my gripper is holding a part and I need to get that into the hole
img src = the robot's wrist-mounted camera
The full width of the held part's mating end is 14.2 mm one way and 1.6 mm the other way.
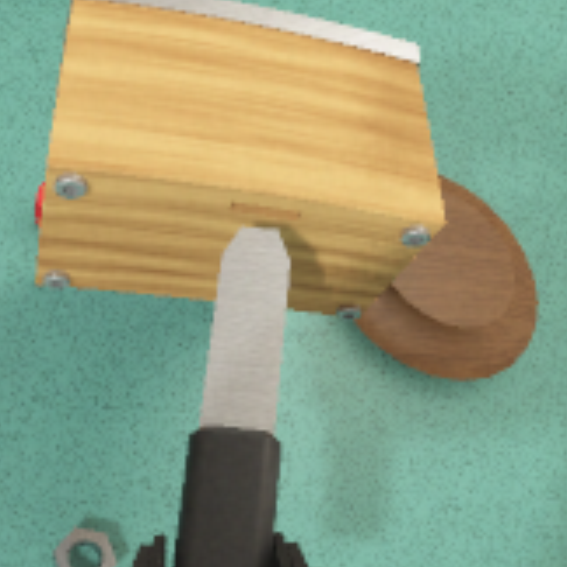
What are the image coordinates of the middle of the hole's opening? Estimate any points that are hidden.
(265, 211)
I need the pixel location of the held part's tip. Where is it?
(259, 229)
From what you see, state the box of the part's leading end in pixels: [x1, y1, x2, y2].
[241, 226, 277, 232]
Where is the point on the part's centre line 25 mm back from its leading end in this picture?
(248, 330)
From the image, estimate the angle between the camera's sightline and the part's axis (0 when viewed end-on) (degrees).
54.5
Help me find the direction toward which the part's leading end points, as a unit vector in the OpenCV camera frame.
[0.09, -0.95, 0.29]
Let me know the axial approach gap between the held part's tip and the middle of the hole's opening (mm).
7.0
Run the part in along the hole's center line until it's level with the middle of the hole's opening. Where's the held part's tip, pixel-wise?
(258, 202)
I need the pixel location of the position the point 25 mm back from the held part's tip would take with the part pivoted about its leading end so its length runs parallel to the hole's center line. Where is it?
(263, 333)
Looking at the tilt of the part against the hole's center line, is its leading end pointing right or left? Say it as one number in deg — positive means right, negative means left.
6.8
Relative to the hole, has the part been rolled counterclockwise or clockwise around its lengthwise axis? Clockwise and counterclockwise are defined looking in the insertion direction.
Counterclockwise
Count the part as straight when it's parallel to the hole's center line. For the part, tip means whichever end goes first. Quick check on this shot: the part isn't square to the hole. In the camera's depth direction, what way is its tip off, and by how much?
Away from the camera, 2.1°
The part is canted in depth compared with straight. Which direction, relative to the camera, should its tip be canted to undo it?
Toward the camera
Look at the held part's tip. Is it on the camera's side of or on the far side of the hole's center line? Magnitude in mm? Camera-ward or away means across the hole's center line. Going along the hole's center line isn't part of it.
3.3 mm to the camera's side
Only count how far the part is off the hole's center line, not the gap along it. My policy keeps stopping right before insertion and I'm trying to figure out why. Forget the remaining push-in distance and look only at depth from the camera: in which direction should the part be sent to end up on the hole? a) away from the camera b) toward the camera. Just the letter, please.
a
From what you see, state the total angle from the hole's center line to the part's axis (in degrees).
7.2
